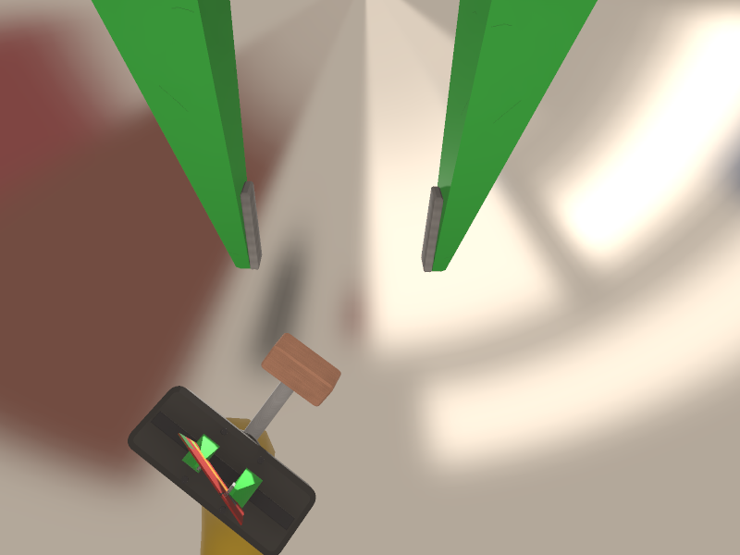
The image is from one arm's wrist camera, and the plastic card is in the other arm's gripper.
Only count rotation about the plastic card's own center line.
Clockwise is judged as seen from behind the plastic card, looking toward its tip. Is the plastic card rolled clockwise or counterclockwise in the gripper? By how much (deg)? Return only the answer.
15° counterclockwise
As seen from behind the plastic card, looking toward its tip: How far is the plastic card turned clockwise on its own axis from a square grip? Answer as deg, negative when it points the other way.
-15
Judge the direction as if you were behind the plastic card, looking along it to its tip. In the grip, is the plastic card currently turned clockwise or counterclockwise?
Counterclockwise
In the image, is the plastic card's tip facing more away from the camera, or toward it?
Toward
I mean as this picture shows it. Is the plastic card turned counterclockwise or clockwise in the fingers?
Clockwise
